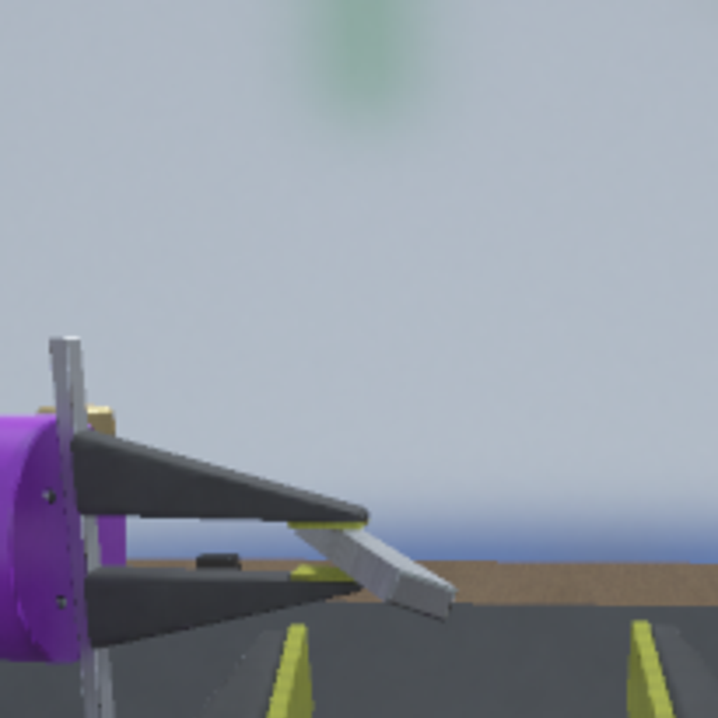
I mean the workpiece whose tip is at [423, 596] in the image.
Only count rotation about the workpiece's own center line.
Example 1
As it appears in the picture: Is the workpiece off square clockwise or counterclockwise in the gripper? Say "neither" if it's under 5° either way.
Clockwise
